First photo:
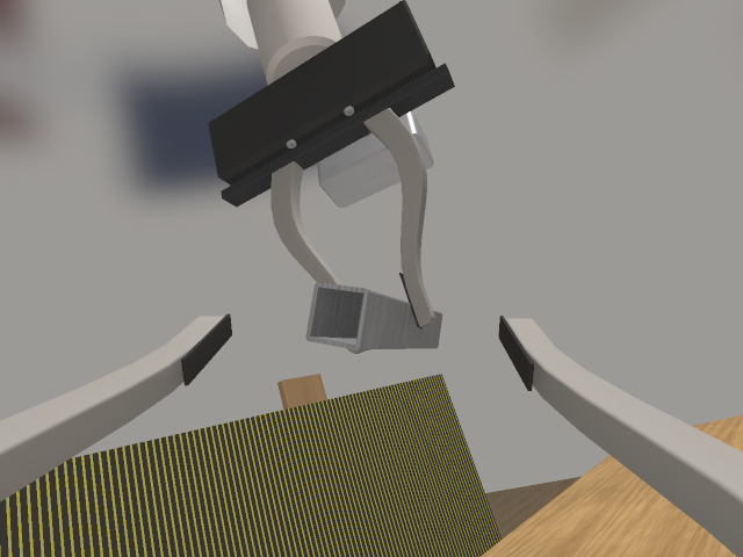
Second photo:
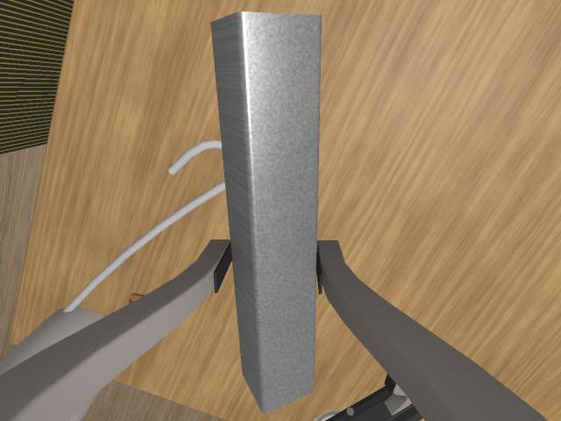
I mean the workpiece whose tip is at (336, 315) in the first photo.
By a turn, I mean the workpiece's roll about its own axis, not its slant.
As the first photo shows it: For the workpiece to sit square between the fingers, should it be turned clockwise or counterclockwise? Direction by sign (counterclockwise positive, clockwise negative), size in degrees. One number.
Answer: +30
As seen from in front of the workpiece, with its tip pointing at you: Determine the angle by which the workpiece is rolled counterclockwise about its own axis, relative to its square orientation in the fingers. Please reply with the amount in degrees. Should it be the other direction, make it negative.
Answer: -30
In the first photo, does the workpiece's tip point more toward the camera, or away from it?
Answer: toward
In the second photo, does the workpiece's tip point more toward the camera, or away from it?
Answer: away
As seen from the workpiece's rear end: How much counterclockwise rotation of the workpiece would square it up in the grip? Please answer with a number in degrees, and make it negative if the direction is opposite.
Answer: -30
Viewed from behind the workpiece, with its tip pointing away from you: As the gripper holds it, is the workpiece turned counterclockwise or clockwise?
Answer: counterclockwise
